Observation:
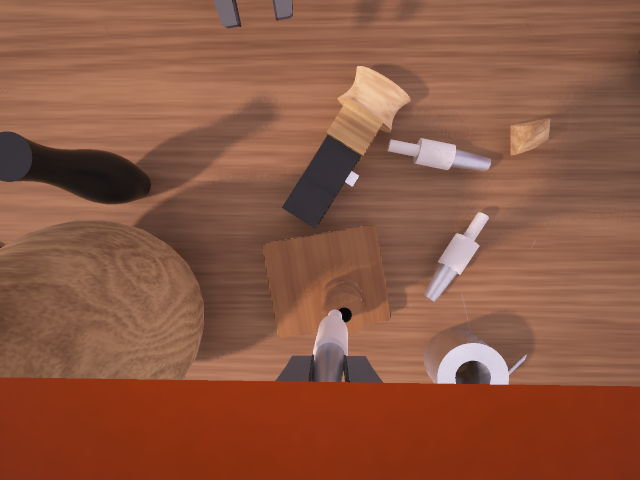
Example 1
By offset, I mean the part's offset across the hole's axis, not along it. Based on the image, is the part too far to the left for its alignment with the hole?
Yes

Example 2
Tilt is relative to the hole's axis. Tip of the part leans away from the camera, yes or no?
No

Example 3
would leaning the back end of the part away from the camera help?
no

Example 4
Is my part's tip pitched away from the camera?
No.

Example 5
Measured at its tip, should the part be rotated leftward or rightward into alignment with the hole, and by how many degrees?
Leftward, 4°
